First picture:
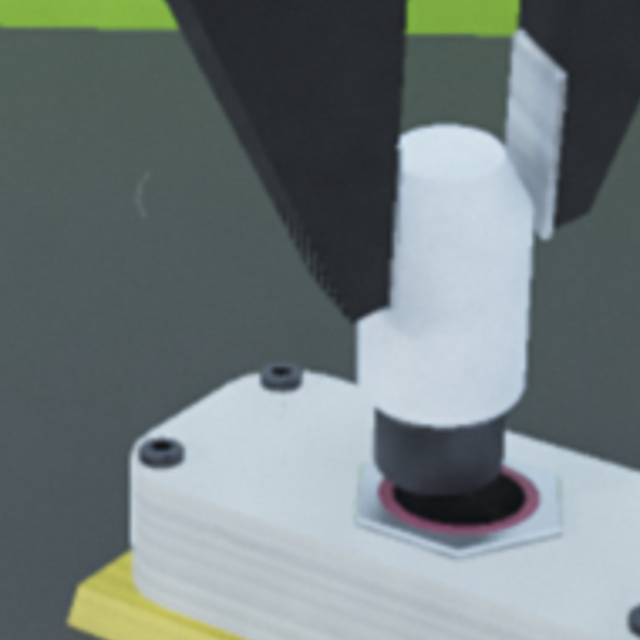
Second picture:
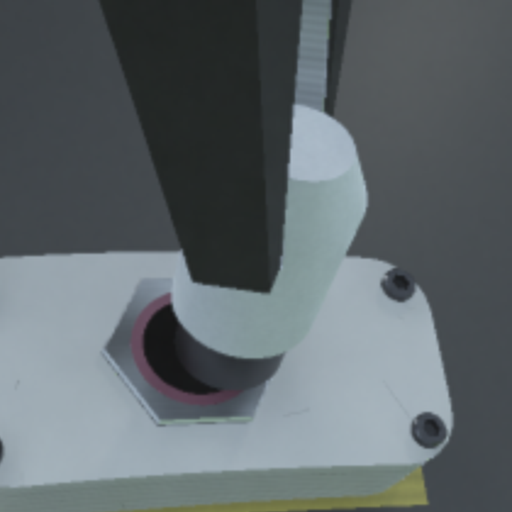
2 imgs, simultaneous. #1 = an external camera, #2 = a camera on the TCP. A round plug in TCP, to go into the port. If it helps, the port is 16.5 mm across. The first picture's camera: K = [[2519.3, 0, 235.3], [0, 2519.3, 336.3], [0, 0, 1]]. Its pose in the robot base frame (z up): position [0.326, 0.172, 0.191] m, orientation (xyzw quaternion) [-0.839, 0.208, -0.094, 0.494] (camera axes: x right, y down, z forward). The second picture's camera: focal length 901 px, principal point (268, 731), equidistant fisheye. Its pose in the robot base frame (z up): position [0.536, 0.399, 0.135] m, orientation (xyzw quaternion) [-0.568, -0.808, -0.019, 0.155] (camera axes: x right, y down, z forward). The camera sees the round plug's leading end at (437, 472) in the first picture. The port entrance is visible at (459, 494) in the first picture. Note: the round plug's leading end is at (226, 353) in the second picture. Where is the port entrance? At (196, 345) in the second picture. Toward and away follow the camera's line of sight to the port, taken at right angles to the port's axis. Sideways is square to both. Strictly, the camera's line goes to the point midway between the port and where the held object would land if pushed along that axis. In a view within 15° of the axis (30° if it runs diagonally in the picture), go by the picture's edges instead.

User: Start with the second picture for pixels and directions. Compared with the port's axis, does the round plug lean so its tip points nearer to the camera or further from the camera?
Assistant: Nearer
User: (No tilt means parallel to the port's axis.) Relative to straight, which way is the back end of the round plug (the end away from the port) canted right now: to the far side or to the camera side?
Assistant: Far side
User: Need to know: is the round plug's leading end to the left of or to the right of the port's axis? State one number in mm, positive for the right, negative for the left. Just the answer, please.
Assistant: 4.5
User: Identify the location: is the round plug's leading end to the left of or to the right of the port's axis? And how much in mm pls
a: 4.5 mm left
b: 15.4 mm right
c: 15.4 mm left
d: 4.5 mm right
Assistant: d
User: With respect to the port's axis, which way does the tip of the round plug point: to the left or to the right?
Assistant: Right
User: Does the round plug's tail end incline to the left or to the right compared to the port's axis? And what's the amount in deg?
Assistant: 7° left
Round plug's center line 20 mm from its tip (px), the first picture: (442, 336)
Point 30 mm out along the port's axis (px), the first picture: (470, 268)
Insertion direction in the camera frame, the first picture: [-0.01, 0.91, 0.42]
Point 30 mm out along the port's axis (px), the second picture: (251, 239)
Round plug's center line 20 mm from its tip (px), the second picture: (253, 272)
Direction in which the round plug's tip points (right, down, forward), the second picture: [-0.21, 0.17, 0.96]
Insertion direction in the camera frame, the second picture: [-0.29, 0.05, 0.96]
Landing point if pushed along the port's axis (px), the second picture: (225, 356)
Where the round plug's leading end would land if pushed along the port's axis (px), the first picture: (437, 479)
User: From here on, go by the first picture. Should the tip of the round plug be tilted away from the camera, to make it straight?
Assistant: No
